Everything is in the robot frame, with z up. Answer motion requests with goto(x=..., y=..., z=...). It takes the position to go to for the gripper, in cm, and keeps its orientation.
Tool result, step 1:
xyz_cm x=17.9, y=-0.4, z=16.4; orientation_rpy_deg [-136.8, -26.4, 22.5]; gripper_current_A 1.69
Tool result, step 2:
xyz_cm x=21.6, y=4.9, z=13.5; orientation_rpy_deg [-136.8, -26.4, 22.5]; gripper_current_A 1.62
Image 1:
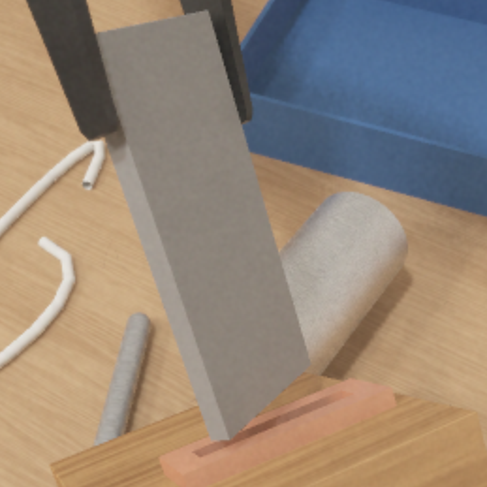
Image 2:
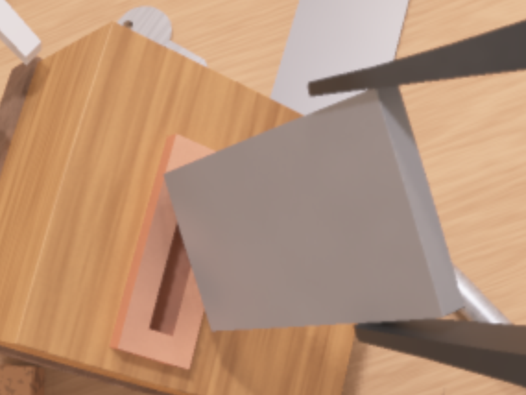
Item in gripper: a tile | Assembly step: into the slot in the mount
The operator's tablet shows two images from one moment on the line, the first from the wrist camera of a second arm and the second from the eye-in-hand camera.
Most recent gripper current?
1.62 A
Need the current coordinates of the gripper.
x=21.6, y=4.9, z=13.5
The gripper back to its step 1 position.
goto(x=17.9, y=-0.4, z=16.4)
